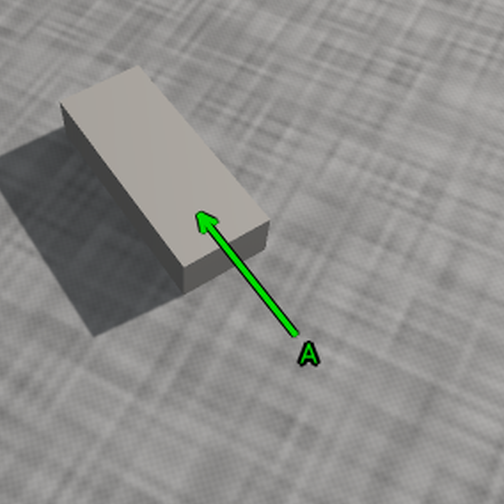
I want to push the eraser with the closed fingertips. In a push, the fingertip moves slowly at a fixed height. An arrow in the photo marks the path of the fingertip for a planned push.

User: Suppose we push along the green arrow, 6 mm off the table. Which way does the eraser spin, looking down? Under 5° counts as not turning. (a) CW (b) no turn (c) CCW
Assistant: b
